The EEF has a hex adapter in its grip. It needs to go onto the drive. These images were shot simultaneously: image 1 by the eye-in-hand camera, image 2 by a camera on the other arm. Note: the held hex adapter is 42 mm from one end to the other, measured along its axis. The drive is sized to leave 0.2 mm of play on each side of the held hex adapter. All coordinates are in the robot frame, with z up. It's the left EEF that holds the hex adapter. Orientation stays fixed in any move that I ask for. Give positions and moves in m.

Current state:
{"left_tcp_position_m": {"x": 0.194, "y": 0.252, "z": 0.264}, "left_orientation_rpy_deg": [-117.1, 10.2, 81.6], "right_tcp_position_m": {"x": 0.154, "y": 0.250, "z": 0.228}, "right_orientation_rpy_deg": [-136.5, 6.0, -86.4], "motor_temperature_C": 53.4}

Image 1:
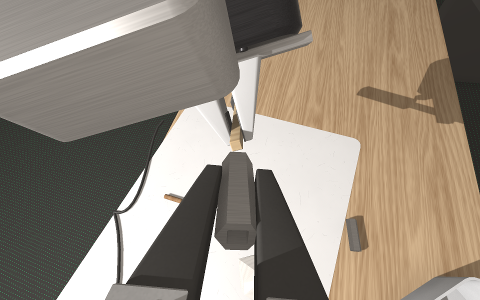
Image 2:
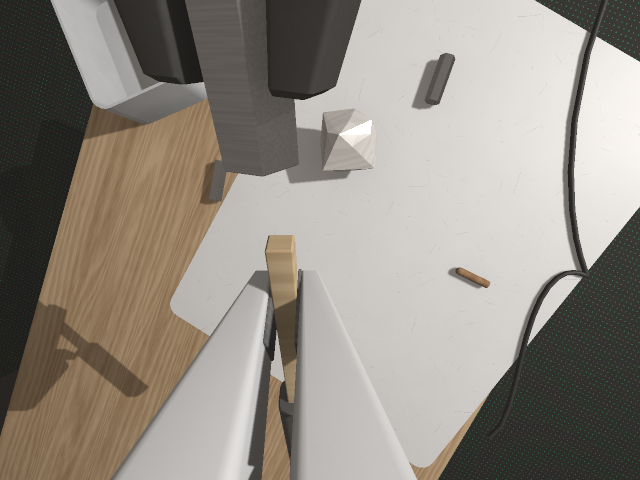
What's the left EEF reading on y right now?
0.252 m
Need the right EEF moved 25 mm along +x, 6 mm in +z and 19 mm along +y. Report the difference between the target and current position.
{"x": 0.025, "y": 0.019, "z": 0.006}
